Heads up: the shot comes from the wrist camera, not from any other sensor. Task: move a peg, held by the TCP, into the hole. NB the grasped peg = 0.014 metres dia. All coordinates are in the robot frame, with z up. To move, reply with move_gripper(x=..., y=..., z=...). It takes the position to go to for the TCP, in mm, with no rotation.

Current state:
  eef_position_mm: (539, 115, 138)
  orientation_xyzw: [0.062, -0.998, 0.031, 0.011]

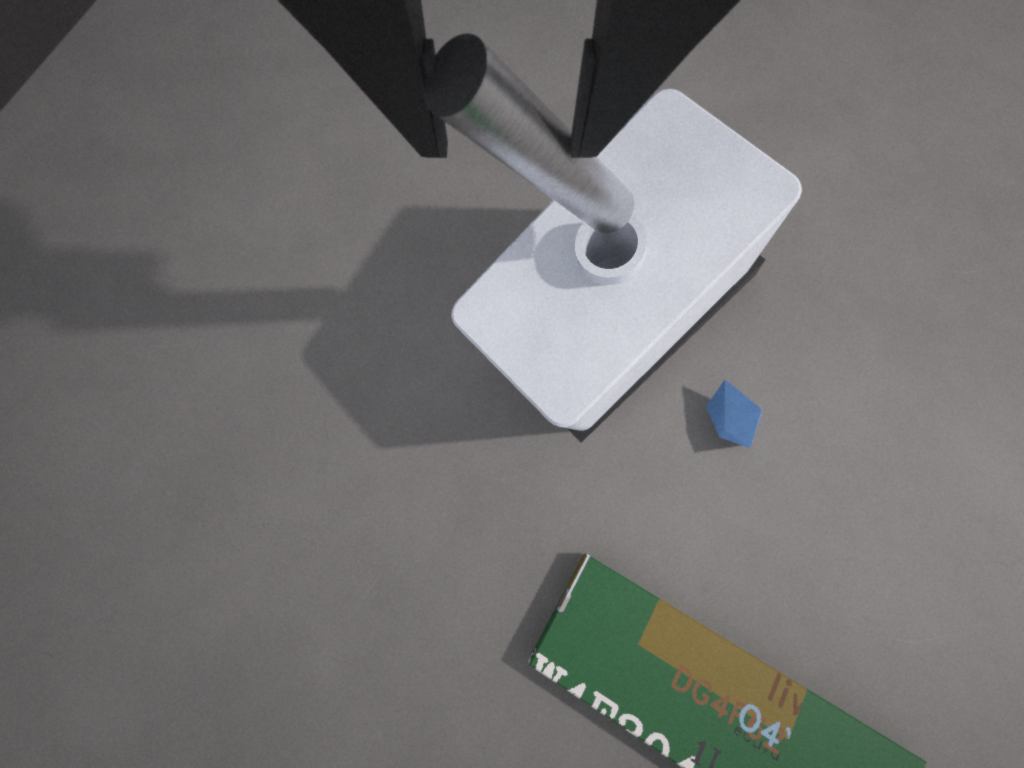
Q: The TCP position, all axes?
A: (539, 115, 138)
